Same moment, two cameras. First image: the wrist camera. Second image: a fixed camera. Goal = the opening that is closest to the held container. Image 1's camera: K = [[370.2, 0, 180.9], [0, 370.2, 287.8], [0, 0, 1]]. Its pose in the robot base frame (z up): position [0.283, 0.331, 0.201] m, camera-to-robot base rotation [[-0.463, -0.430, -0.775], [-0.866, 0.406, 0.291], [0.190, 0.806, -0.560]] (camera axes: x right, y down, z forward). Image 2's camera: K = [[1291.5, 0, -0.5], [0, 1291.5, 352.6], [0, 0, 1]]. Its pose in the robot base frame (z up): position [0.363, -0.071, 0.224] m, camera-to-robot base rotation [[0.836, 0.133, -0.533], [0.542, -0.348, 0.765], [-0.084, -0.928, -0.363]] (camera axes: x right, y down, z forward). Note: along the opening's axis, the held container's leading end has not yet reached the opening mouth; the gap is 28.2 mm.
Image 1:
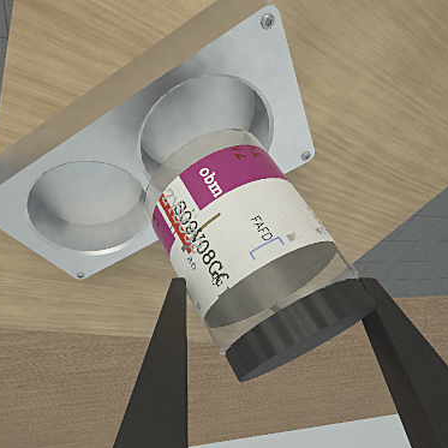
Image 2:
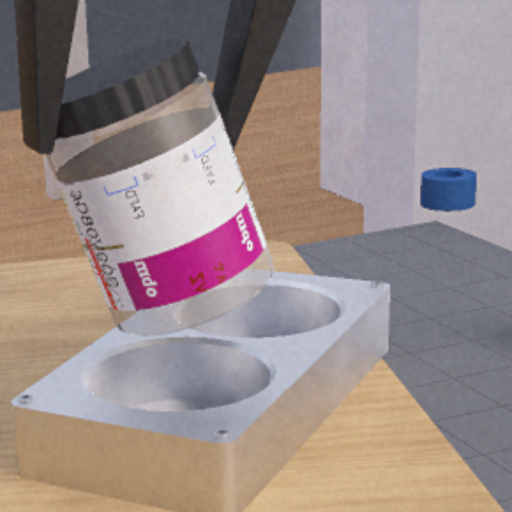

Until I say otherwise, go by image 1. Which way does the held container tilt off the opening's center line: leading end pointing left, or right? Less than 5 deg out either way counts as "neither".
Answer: left
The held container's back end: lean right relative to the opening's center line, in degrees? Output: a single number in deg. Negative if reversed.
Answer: 11
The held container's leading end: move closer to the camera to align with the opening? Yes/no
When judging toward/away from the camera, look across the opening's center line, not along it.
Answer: no
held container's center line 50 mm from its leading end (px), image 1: [253, 263]
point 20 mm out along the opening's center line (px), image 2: [175, 323]
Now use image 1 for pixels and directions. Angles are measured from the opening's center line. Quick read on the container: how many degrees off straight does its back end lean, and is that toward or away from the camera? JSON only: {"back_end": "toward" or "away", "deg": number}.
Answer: {"back_end": "away", "deg": 14}
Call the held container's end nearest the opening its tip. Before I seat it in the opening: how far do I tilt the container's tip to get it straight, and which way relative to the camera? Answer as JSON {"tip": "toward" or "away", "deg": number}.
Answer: {"tip": "away", "deg": 14}
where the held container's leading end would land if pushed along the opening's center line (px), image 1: [190, 148]
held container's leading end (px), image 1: [201, 182]
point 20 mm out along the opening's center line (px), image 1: [215, 170]
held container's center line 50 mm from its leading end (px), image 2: [148, 178]
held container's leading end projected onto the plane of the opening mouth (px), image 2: [196, 366]
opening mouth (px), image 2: [177, 371]
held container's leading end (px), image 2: [194, 297]
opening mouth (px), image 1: [206, 146]
